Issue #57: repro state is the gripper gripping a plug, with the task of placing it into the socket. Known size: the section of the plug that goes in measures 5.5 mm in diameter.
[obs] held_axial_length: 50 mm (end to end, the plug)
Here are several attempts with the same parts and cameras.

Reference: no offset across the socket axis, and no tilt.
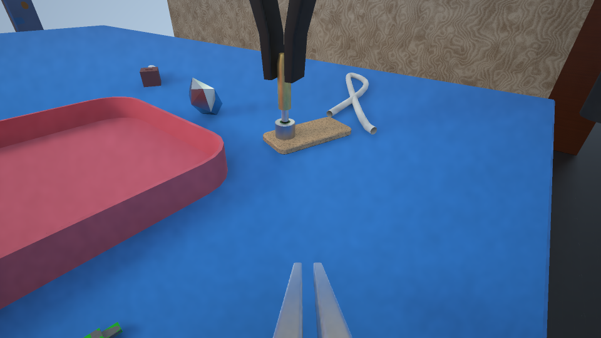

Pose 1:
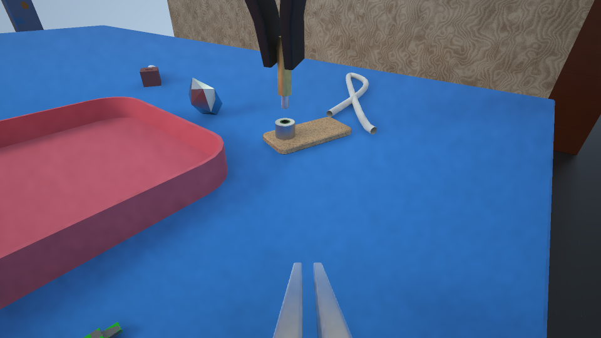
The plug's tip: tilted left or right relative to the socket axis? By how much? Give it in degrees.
0°

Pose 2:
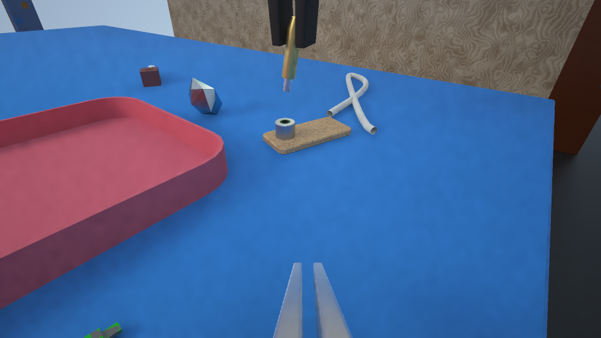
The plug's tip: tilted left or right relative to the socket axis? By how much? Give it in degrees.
8° left

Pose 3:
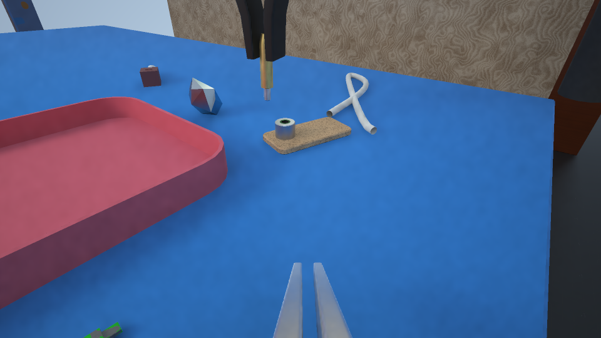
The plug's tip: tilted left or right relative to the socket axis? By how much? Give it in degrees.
1° left

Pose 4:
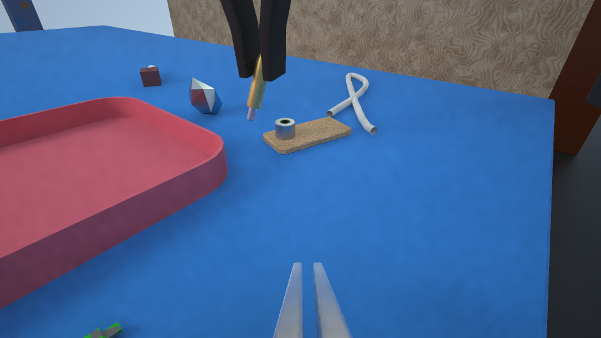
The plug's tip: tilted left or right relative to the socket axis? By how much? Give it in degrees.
17° left

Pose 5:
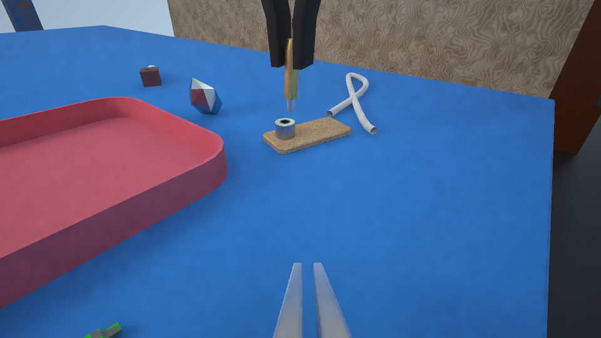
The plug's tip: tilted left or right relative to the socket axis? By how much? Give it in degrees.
2° left
